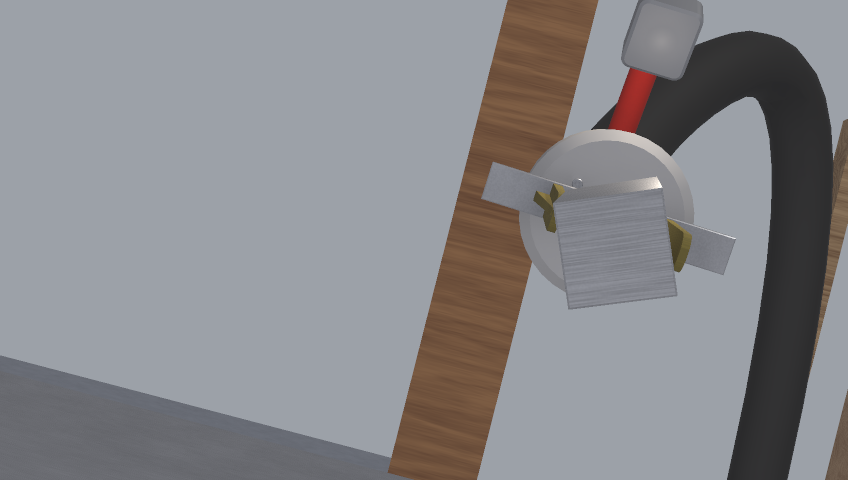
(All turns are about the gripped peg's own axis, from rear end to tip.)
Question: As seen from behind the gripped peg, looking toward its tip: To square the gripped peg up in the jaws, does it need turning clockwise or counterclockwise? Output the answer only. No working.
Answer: counterclockwise
